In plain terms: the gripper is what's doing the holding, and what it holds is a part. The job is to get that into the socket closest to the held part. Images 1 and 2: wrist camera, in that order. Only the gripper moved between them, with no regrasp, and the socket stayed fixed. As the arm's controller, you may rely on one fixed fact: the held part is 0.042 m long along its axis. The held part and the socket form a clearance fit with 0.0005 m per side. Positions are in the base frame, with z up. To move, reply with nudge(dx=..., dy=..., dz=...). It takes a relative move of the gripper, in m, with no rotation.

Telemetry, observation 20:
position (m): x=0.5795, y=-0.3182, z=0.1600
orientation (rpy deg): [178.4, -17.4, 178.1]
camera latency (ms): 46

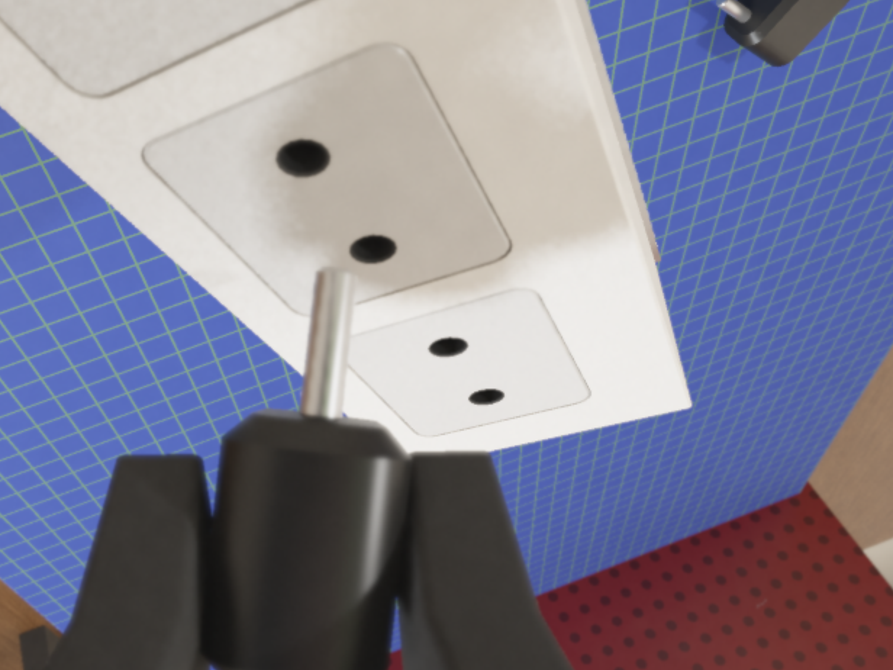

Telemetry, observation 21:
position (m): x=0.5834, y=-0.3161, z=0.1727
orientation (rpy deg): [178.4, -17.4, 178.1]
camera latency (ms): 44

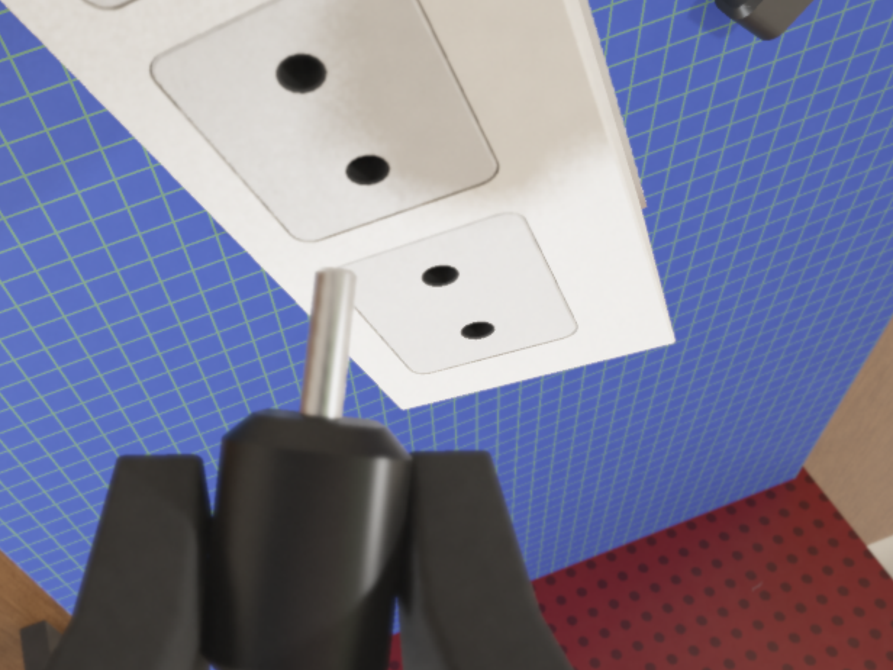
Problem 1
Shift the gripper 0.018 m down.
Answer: nudge(dx=0.0000, dy=0.0000, dz=-0.0180)
